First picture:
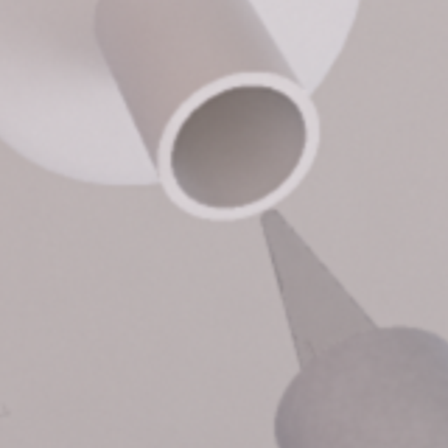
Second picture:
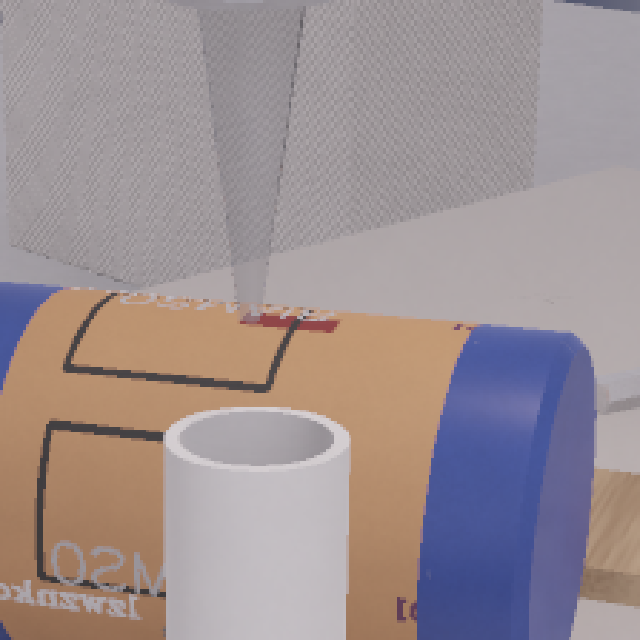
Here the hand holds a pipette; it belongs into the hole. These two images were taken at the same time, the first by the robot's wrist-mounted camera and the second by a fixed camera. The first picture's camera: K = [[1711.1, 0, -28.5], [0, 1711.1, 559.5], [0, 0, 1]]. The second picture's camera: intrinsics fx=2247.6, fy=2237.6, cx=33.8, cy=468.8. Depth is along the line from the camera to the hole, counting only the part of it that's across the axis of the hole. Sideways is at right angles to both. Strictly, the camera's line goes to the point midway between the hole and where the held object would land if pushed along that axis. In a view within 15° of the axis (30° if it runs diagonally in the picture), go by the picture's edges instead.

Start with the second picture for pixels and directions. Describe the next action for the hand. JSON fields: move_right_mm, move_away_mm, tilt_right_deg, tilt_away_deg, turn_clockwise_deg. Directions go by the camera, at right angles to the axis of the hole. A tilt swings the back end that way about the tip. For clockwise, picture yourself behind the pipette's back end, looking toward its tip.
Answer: {"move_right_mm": 0.7, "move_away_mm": 0.5, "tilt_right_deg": 0, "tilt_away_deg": 0, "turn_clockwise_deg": 0}
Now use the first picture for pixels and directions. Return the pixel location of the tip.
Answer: (270, 217)
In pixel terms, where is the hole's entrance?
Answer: (238, 148)
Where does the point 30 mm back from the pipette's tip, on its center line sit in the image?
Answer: (365, 397)
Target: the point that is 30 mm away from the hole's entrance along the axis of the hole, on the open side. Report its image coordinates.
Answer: (325, 311)
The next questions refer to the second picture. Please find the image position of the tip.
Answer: (249, 319)
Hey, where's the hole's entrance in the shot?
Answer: (256, 437)
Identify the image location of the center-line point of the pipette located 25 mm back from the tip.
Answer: (251, 56)
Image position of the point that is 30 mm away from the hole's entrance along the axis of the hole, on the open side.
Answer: (258, 133)
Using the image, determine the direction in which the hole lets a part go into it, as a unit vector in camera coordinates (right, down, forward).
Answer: [0.03, 0.93, 0.36]
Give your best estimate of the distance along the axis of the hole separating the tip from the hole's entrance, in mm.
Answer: 12.2 mm
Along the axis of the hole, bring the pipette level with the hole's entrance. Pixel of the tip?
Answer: (248, 439)
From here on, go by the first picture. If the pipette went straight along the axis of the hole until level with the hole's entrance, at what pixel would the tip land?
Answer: (237, 155)
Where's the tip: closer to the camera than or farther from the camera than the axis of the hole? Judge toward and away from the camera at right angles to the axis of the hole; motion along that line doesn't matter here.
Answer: farther
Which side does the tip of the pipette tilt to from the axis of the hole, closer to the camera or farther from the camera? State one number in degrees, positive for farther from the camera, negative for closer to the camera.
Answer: 0
